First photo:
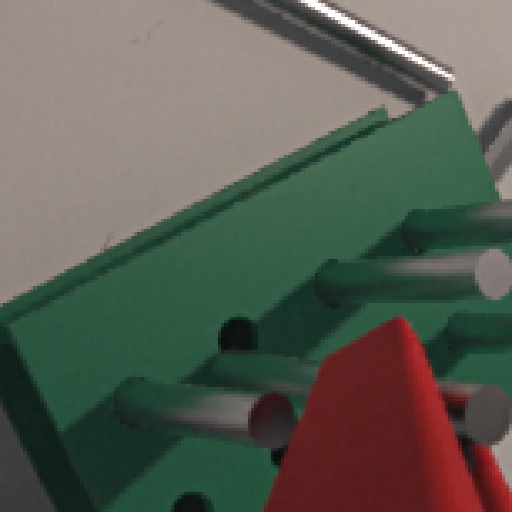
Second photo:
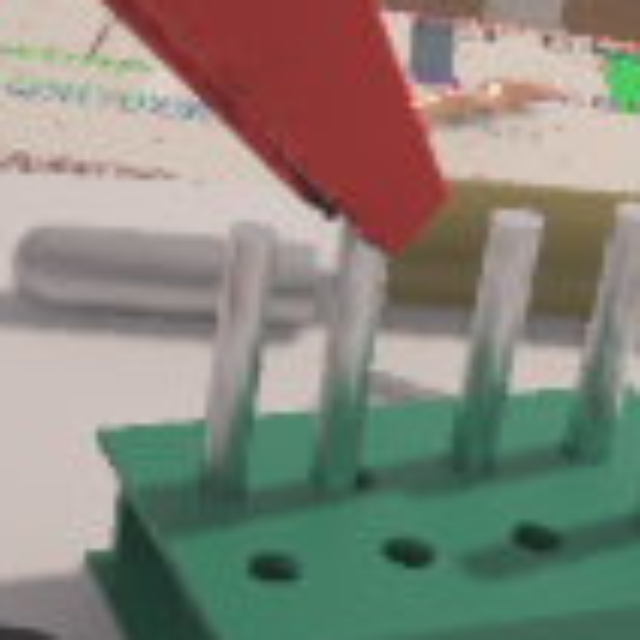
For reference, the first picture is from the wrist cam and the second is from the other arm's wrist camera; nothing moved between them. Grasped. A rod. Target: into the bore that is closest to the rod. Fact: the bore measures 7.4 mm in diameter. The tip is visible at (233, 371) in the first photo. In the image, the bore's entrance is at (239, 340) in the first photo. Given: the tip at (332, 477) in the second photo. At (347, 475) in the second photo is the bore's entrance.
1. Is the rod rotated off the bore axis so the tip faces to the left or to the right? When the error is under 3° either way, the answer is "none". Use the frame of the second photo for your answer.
none
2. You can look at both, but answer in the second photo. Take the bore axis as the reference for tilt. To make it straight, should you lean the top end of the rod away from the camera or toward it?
away
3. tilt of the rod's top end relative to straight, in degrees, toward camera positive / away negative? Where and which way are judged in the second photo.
+3.0°
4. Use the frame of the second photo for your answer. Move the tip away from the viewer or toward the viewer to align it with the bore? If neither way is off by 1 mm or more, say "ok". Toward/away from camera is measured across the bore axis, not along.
away
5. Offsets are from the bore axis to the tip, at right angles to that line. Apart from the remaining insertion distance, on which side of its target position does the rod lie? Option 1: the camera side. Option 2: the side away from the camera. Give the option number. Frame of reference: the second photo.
1
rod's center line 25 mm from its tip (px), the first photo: (314, 386)
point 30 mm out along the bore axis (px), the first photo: (343, 342)
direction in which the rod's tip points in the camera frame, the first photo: [-0.57, 0.07, 0.82]
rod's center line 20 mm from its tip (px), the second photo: (347, 361)
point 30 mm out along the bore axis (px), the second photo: (377, 297)
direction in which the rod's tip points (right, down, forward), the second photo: [-0.05, 0.88, 0.47]
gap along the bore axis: 2.0 mm
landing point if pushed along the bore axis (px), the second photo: (330, 489)
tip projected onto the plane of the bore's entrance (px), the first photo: (227, 370)
